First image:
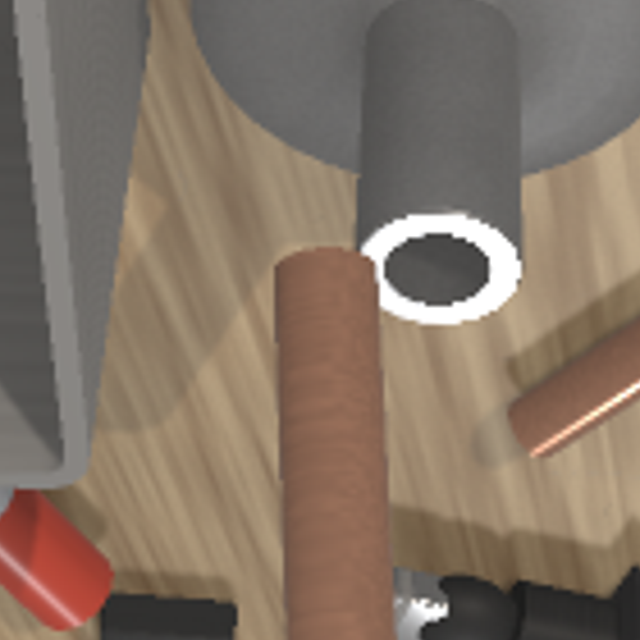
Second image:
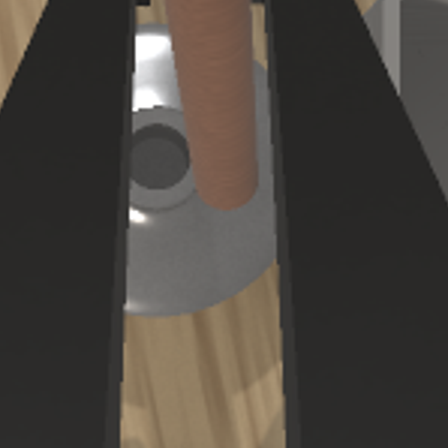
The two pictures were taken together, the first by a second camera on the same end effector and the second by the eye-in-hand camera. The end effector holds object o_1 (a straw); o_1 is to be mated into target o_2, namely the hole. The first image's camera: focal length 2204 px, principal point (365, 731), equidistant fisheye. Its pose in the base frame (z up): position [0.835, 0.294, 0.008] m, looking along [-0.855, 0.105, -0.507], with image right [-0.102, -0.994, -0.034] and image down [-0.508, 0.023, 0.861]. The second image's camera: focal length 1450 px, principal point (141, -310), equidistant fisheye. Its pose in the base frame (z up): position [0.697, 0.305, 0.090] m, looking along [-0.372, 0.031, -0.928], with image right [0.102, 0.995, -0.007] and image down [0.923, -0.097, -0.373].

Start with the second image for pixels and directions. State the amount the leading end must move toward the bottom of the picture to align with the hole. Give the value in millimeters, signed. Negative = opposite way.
-3.8
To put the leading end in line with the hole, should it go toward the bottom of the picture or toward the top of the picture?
up
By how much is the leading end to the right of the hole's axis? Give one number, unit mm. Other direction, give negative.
10.2
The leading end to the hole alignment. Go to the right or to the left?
left
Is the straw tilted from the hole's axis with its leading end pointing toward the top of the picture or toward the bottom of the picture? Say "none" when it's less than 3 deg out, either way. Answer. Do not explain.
down
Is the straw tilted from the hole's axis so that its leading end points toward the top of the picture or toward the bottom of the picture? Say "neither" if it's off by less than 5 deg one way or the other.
down
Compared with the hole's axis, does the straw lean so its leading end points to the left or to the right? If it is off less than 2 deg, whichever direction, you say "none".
right
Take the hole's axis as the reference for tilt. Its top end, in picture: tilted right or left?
left
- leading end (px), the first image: (325, 271)
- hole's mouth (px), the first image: (437, 270)
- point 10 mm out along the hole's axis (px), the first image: (436, 351)
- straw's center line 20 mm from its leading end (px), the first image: (334, 475)
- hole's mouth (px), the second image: (157, 156)
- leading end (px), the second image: (226, 179)
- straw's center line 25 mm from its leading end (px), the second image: (220, 122)
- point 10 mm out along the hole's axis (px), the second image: (157, 152)
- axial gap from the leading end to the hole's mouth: 4.0 mm
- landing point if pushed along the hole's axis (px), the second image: (225, 181)
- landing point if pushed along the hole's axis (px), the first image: (327, 239)
